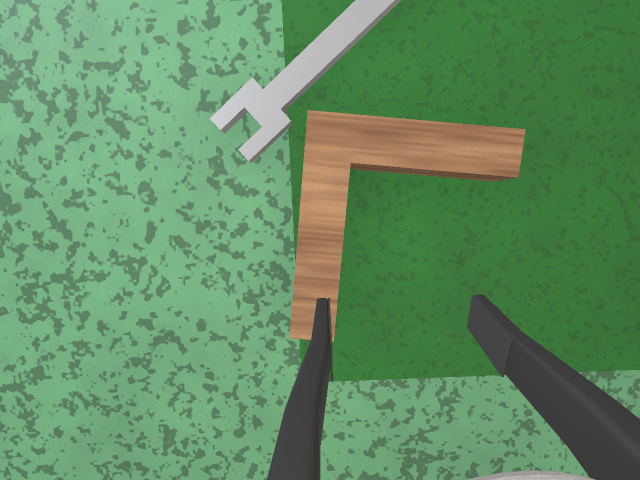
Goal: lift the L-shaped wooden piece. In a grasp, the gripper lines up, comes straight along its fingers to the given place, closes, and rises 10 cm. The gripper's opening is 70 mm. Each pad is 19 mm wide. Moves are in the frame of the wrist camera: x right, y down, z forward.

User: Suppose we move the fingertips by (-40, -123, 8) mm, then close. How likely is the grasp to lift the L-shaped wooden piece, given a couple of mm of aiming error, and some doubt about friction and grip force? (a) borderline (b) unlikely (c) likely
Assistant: b
